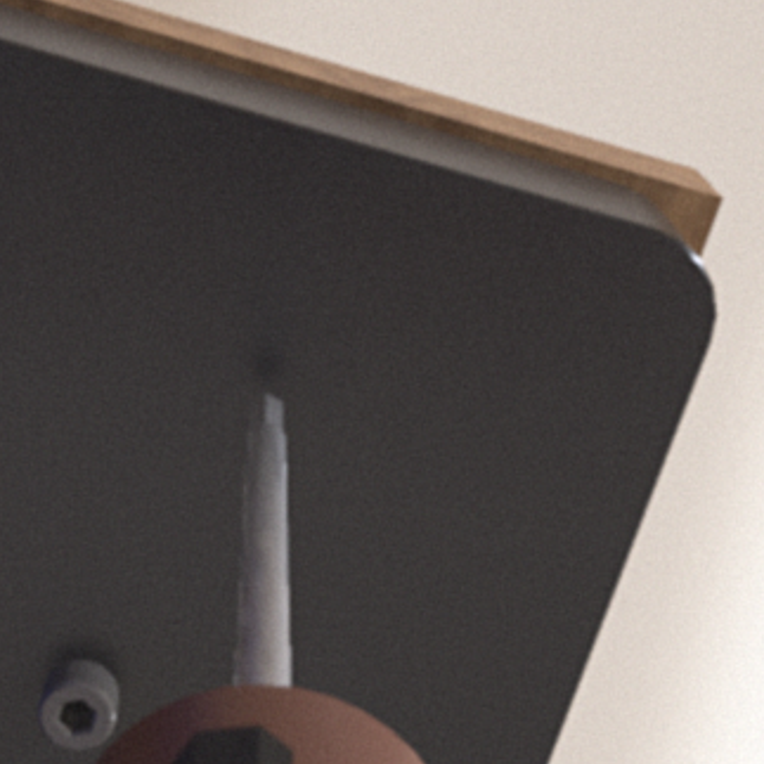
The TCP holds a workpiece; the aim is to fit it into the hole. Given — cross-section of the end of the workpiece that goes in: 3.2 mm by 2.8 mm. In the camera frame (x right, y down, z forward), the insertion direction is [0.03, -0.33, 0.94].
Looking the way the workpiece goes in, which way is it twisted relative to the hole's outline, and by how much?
Counterclockwise, 16°
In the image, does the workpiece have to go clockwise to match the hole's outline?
Yes.
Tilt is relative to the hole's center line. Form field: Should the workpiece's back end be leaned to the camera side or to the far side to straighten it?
The back end should be leaned 4° to the far side.
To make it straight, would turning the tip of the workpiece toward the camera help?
Yes
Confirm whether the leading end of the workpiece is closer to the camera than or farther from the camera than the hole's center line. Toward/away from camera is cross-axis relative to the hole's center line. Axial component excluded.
closer
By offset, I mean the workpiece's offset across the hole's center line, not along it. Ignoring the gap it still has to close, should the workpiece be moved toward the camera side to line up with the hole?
No
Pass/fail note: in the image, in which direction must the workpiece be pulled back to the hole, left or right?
Left
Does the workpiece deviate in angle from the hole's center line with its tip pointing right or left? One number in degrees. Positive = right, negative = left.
1
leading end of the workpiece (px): (266, 410)
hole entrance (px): (76, 717)
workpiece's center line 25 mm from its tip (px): (264, 493)
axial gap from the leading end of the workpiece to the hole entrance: 1.3 mm
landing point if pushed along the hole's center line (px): (266, 405)
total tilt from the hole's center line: 4 degrees
